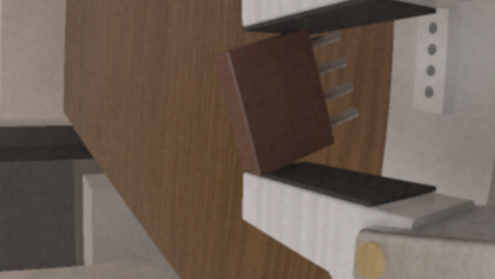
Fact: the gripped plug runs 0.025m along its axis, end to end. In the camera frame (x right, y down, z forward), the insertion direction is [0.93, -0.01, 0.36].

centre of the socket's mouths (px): [430, 59]
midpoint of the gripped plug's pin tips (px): [346, 73]
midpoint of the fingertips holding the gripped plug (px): [276, 99]
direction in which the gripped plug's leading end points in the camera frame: [0.91, -0.29, 0.30]
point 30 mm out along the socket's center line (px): [341, 53]
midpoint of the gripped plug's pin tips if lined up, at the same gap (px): [341, 53]
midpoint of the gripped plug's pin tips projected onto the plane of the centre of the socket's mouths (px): [435, 76]

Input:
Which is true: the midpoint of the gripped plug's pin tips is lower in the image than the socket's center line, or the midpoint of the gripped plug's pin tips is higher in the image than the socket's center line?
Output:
lower

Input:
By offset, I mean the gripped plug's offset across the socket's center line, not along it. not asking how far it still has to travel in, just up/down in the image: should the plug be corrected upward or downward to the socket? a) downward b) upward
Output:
b

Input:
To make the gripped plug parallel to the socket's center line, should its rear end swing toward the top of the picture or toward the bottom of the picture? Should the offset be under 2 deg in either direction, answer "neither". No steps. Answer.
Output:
up

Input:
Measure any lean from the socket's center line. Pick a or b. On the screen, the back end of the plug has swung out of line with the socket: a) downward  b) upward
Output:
a

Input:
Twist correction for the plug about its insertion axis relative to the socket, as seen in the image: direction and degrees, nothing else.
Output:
clockwise 7°

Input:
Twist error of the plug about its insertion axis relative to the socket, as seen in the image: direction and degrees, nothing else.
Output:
counterclockwise 7°

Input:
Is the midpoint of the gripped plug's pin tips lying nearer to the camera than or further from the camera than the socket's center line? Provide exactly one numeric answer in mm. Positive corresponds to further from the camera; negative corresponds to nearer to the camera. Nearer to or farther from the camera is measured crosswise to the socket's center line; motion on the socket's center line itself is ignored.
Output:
-2

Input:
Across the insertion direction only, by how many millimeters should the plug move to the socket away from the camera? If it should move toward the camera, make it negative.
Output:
+2 mm
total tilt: 17 deg
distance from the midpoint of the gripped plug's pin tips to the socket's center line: 4 mm
